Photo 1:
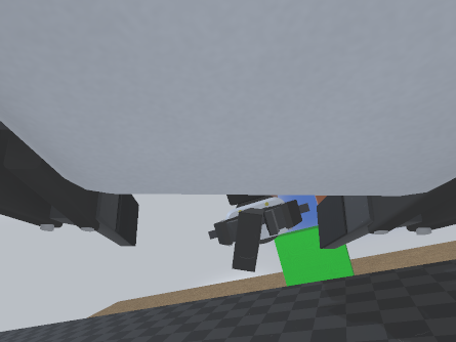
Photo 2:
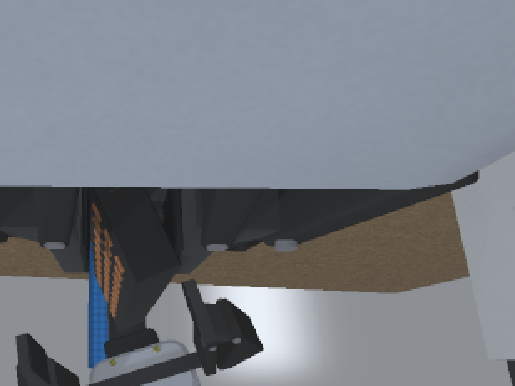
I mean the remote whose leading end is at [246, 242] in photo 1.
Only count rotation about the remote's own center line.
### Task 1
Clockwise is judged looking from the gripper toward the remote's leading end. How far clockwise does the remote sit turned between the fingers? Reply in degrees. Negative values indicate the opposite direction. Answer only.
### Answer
-24
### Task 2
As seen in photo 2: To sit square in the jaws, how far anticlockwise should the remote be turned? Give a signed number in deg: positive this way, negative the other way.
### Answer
-24
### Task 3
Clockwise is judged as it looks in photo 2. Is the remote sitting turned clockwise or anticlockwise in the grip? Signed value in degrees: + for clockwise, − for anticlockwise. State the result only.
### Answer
-24
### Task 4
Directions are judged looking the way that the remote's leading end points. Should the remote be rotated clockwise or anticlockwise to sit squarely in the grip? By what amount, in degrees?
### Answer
clockwise, 24°
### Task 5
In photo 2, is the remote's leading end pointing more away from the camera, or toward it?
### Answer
away
